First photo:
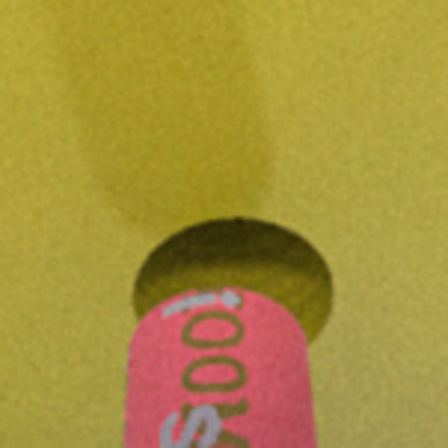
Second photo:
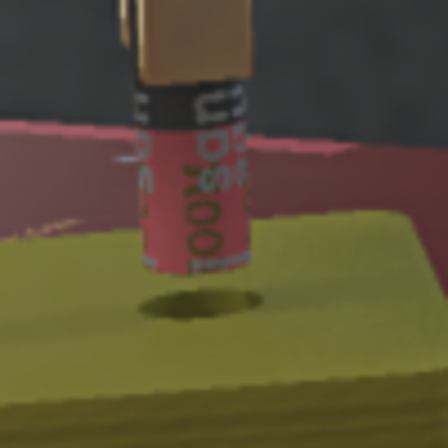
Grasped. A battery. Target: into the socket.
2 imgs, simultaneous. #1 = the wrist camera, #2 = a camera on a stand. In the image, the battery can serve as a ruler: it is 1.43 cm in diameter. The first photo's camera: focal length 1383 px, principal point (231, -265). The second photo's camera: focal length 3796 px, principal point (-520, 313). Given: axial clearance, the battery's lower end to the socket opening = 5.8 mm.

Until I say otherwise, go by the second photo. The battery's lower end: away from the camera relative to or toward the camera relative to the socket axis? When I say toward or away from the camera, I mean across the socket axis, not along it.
toward

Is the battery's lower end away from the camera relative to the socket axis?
no
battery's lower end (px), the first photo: (217, 352)
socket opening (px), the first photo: (233, 297)
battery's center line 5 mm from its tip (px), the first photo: (219, 405)
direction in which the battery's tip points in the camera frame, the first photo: [-0.03, -0.39, 0.92]
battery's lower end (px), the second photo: (197, 264)
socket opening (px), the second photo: (200, 304)
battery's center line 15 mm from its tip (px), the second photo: (191, 154)
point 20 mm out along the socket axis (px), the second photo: (189, 158)
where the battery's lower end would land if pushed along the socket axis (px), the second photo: (201, 306)
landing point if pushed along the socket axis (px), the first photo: (216, 297)

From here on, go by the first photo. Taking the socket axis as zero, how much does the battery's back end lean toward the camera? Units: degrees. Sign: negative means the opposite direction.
-1

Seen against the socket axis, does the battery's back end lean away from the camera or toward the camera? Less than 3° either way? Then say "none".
none

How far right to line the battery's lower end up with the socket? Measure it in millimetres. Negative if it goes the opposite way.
1.4
